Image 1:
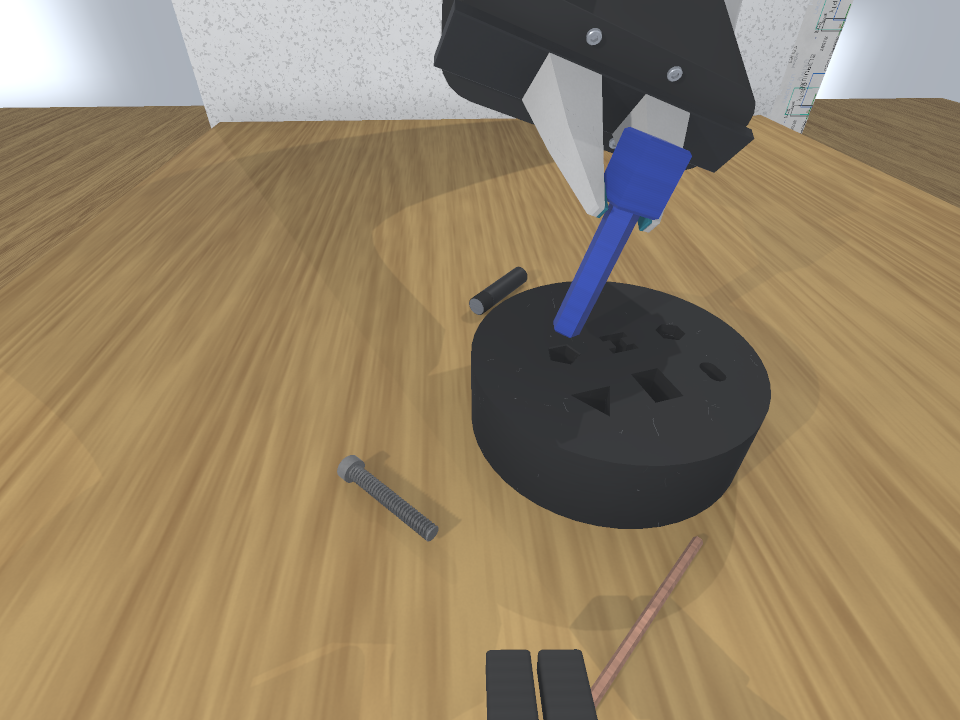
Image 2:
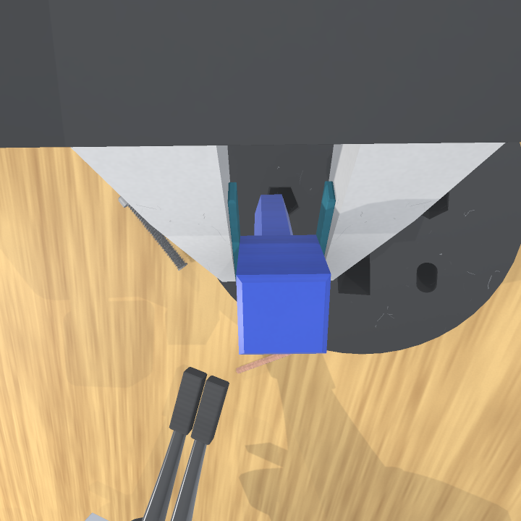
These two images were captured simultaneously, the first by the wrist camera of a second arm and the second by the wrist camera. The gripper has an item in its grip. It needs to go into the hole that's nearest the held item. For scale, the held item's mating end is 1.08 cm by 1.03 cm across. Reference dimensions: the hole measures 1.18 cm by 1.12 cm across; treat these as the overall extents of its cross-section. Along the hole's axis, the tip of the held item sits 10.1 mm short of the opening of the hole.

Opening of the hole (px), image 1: (563, 353)
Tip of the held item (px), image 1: (564, 330)
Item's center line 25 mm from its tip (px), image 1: (594, 271)
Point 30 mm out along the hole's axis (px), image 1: (573, 285)
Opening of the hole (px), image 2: (281, 202)
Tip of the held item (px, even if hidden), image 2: (271, 207)
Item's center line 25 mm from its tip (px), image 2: (274, 233)
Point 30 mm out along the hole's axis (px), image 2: (250, 232)
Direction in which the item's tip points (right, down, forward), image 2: [-0.01, -0.38, 0.93]
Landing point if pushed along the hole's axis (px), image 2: (280, 198)
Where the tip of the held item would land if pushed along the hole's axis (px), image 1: (561, 352)
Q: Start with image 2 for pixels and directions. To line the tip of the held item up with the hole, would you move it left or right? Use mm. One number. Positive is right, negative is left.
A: 0.4
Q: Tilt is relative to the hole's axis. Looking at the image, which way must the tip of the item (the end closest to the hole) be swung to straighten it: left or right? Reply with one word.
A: right
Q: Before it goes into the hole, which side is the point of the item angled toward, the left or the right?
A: It's angled toward the left.
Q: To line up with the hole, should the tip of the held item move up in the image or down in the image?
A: Down
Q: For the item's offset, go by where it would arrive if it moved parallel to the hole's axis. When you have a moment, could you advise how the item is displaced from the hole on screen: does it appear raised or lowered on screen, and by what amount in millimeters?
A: Raised, 1.1 mm
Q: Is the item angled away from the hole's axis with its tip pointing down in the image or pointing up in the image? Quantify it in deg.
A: 2.9 deg down
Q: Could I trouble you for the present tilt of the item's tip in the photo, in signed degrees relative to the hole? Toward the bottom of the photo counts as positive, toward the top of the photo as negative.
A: +2.9°
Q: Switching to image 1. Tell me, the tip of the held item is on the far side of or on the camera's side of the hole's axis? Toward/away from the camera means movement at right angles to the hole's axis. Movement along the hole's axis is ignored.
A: Far side
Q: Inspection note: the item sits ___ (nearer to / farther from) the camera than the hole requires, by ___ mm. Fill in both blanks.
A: Farther from, 0.8 mm
